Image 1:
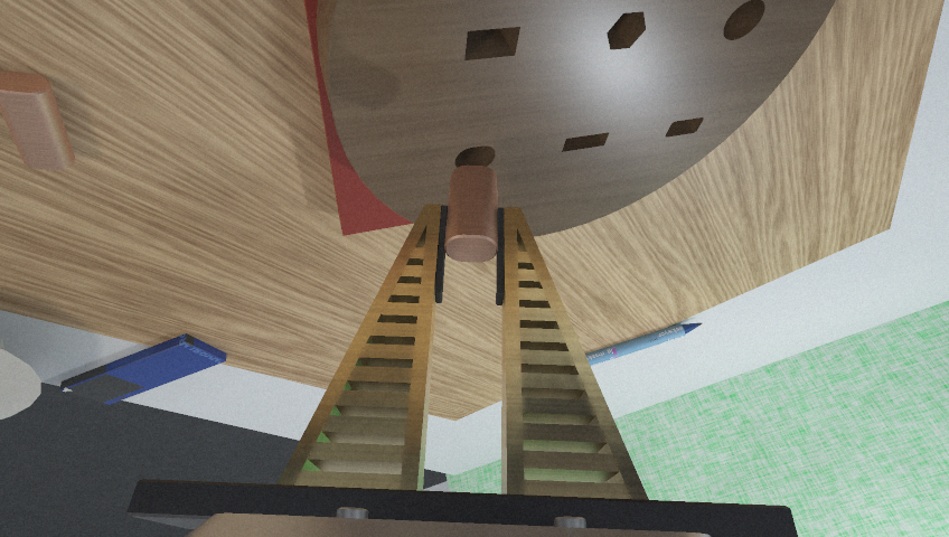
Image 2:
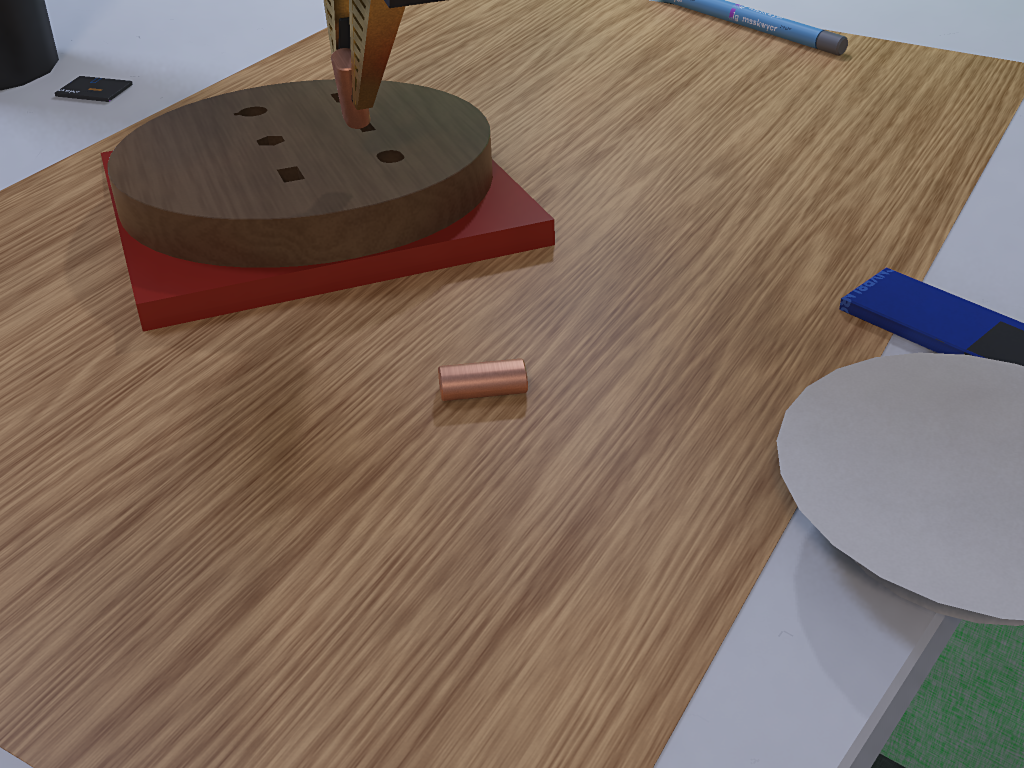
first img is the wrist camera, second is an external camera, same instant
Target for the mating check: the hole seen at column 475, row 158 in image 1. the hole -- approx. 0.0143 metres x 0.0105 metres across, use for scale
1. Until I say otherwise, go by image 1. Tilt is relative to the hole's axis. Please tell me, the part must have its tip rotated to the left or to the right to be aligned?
To the left.
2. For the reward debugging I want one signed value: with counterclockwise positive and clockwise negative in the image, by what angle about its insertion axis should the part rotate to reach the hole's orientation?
-3°
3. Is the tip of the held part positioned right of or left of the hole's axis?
left
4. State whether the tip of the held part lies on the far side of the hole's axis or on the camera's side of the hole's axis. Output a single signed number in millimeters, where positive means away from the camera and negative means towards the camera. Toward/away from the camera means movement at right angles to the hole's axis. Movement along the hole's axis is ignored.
-17
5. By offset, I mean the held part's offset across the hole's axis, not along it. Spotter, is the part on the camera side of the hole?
Yes
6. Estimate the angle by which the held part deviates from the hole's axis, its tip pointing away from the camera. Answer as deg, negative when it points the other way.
15
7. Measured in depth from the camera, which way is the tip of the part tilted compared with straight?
Away from the camera
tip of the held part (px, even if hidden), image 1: (473, 178)
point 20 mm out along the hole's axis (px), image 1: (494, 202)
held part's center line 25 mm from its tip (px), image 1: (471, 238)
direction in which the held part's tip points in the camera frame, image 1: [0.03, -0.73, 0.68]
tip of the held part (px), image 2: (356, 118)
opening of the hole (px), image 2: (390, 156)
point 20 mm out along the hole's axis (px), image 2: (385, 109)
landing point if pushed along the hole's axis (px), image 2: (362, 170)
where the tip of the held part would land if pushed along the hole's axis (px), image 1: (452, 128)
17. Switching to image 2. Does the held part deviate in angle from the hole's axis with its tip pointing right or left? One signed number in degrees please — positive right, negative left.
3
